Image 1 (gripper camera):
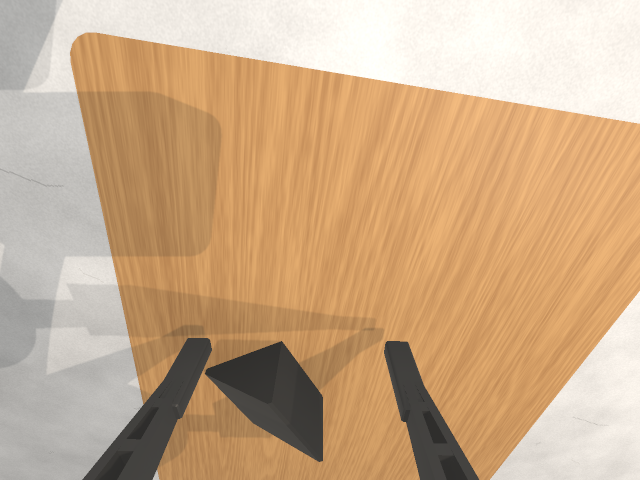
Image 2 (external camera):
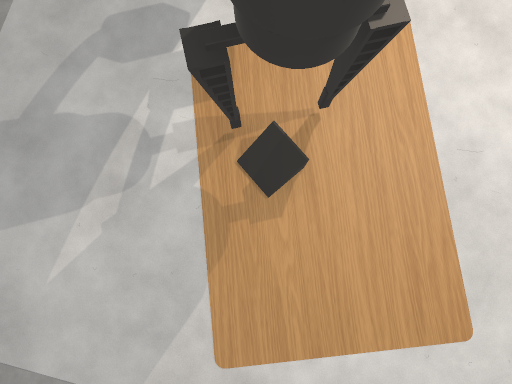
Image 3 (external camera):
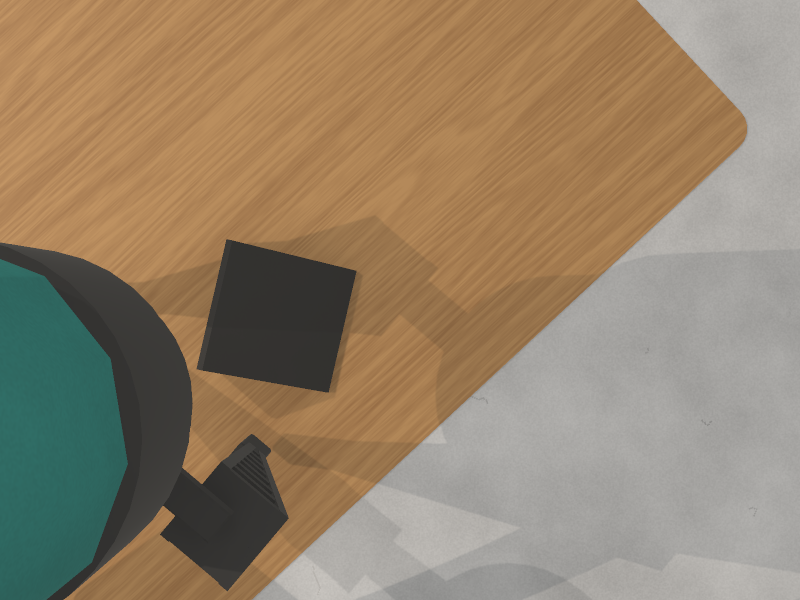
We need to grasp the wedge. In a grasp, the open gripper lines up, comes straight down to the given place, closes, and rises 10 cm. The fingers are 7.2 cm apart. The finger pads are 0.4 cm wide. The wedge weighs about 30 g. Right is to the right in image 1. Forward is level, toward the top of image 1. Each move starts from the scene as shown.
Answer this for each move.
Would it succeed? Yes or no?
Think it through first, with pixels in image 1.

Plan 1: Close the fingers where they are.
Open fingertips: (211, 344) and (384, 346)
Their height above the table: 1.3 cm
Way in: clear.
Between the pads: nothing. They close 0.9 cm to the side of it.
Answer: No

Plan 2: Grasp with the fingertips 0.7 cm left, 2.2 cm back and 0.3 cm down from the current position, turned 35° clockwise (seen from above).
Open fingertips: (213, 342) and (345, 405)
Their height above the table: 1.0 cm
Way in: clear.
The fingers overlap it by 2.0 cm from their tips.
They meet a corner or a slope.
That's too steep for friction to hold.
Answer: No
